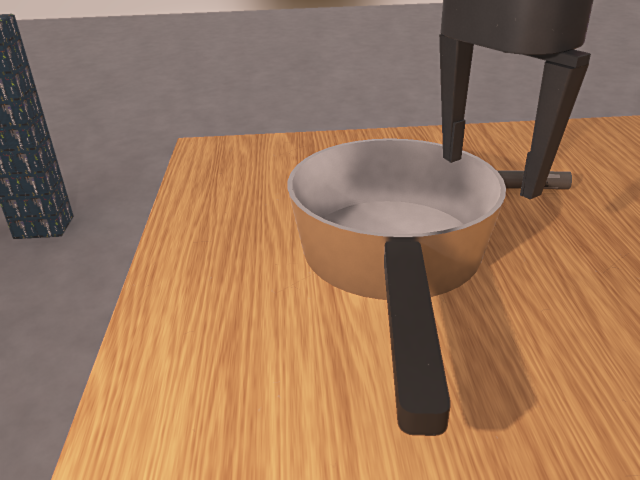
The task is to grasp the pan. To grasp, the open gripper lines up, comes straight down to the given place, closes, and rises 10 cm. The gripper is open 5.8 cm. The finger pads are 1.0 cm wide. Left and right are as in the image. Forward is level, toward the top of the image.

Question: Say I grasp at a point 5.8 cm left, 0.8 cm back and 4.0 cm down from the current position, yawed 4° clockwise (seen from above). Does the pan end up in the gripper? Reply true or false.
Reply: false
